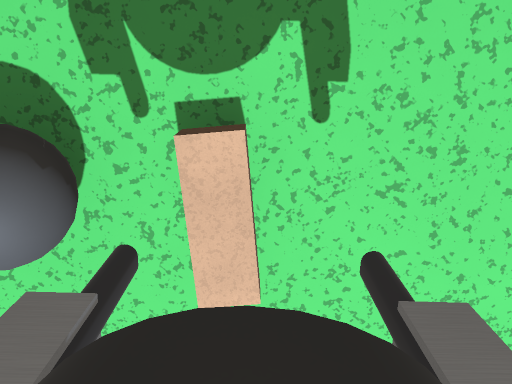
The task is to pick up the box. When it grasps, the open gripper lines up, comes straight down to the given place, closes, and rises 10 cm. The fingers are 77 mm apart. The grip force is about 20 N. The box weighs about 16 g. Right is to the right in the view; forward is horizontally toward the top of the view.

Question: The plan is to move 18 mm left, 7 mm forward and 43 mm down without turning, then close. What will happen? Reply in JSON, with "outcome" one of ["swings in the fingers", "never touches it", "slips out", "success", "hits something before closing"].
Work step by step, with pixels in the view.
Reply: Open fingertips: (123, 201) and (295, 205)
Their height above the table: 31 mm
Way in: clear.
Between the pads: nothing. They close 9 mm short of it.
Answer: {"outcome": "never touches it"}

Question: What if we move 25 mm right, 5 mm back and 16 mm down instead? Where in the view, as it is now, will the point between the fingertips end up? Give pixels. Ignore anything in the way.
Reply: (312, 255)

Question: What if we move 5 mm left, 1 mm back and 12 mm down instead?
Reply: (236, 249)

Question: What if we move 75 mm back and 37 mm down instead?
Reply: (251, 366)

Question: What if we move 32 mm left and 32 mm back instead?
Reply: (164, 338)
